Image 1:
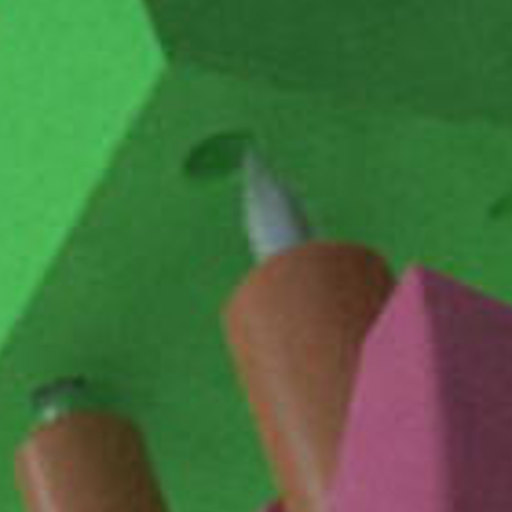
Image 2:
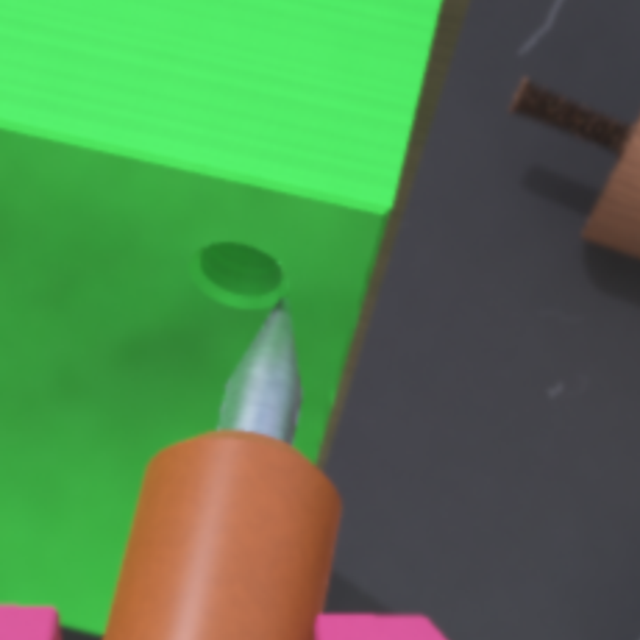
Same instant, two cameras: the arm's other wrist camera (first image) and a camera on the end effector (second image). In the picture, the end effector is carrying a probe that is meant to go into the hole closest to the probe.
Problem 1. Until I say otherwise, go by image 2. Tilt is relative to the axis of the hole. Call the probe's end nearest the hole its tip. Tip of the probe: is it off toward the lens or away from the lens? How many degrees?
Away from the lens, 4°
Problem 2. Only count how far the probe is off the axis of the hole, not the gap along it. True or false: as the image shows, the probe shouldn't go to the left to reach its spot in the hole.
False
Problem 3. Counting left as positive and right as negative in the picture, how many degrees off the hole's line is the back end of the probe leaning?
-2°
